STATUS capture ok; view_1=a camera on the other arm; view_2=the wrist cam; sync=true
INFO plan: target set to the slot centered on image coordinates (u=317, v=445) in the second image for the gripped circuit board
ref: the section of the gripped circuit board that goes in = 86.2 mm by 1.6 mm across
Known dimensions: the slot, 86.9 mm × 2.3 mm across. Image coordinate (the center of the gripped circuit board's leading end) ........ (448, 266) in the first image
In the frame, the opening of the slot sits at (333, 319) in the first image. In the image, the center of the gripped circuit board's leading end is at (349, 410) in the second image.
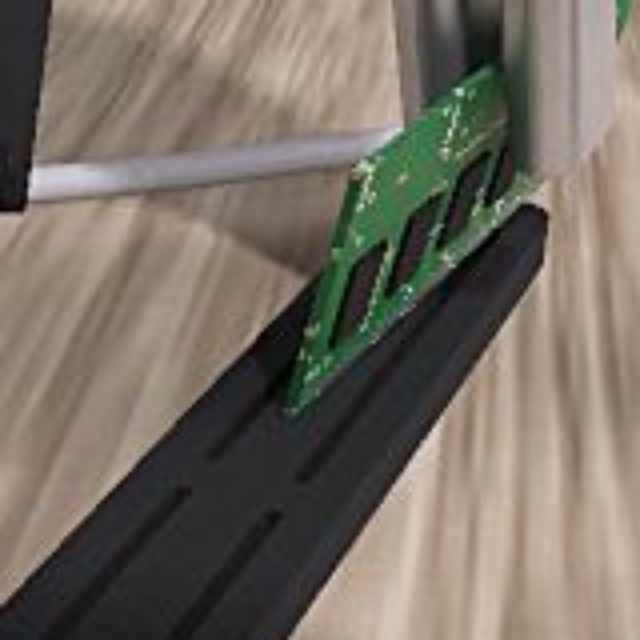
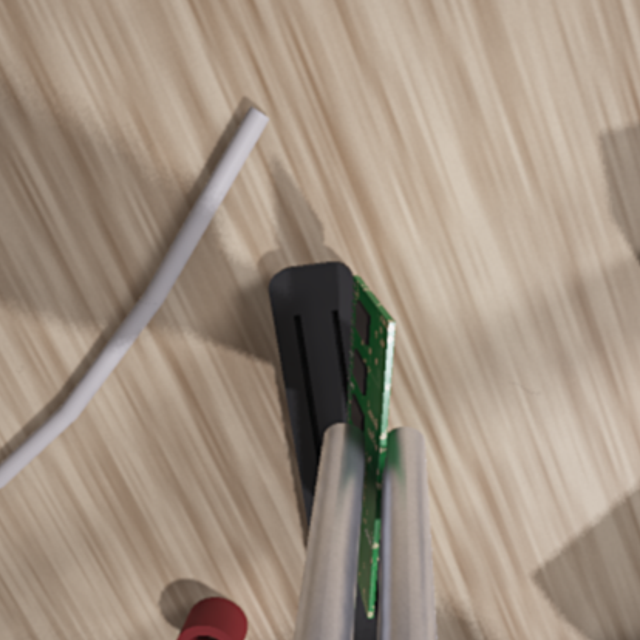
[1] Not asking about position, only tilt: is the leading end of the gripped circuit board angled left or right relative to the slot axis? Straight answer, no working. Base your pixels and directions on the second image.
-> Left
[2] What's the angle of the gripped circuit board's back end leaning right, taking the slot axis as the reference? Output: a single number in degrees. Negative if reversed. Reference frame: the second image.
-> 16
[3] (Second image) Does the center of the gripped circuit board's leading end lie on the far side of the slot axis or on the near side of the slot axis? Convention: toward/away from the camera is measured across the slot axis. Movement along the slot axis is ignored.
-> Near side
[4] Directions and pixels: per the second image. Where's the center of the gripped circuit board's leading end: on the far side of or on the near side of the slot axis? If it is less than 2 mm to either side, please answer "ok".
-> Near side
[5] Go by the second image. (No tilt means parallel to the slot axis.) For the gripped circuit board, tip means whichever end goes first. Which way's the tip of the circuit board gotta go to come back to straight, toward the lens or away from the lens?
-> Away
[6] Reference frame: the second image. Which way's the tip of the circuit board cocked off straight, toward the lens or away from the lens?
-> Toward
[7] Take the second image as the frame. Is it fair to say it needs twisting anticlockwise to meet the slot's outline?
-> Yes
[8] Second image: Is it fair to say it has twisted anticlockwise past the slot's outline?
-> No
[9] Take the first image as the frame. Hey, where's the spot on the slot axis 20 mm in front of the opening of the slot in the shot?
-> (343, 189)
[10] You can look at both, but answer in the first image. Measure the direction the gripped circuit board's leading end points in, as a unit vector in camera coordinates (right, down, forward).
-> [-0.21, 0.72, 0.66]
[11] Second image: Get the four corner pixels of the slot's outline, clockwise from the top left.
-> (293, 319), (301, 318), (339, 558), (332, 559)
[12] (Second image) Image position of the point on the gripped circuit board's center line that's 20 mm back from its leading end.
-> (363, 444)
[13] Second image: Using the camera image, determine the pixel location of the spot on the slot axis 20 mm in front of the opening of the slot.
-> (309, 473)
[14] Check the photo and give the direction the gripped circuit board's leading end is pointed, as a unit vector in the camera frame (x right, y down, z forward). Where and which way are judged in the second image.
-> [-0.19, -0.36, 0.91]
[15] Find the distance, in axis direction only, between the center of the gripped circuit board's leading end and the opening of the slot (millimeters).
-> 6.0
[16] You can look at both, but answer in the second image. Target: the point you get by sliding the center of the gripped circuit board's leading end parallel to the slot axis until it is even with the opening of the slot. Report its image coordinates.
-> (350, 403)
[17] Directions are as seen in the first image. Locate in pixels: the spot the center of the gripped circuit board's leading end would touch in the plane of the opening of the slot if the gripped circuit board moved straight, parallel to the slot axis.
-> (444, 303)
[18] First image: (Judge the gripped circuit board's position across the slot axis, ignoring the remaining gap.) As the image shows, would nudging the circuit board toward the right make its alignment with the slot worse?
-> Yes
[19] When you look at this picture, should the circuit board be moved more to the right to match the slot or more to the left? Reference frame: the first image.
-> left
